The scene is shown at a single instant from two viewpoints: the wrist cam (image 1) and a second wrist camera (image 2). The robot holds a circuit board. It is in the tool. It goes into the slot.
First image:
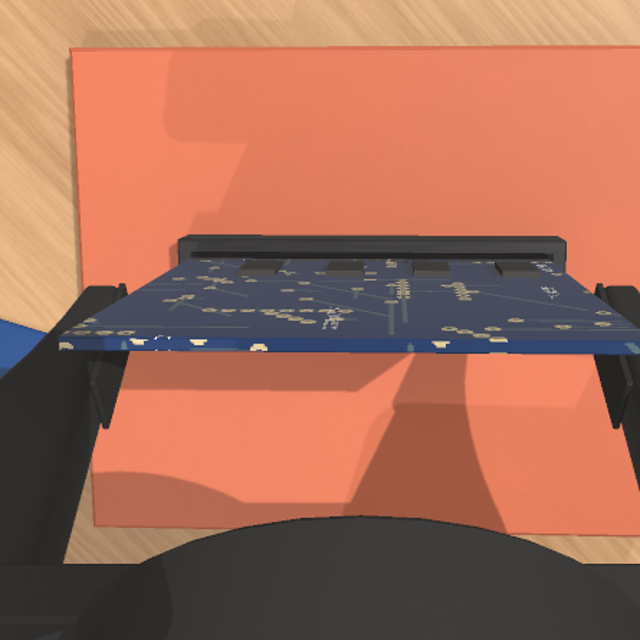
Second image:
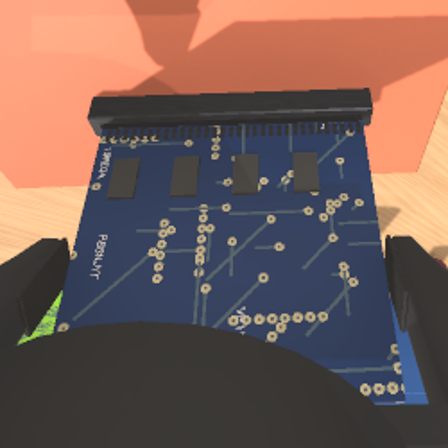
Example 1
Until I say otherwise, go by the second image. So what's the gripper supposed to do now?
It's lined up and straight, so push it straight in.
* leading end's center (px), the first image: (368, 263)
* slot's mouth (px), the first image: (370, 260)
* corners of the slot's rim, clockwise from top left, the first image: (190, 251), (553, 253), (553, 269), (190, 267)
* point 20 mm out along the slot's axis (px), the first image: (366, 277)
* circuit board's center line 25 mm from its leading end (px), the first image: (364, 286)
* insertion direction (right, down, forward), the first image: [0.04, -0.16, 0.99]
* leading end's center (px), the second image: (234, 126)
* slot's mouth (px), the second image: (233, 123)
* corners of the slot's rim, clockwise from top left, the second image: (99, 124), (363, 114), (362, 121), (102, 131)
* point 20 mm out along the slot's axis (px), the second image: (230, 190)
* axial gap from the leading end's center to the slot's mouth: 1.4 mm
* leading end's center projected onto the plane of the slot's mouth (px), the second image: (234, 122)
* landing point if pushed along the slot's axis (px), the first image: (368, 262)
